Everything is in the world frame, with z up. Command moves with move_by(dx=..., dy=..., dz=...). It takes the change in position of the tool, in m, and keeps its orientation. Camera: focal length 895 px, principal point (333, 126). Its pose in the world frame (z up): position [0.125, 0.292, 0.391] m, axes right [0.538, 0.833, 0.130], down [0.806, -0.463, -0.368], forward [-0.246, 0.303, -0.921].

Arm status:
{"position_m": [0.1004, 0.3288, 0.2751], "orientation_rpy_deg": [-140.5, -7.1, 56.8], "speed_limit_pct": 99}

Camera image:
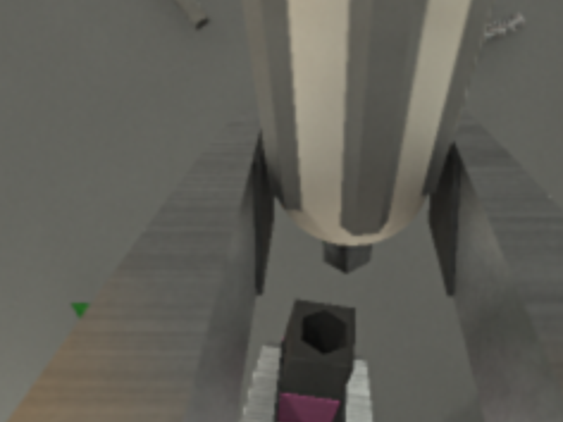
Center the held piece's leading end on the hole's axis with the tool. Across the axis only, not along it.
move_by(dx=0.0034, dy=-0.0026, dz=0.0019)

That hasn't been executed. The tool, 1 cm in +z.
move_by(dx=0.0000, dy=0.0000, dz=0.0100)
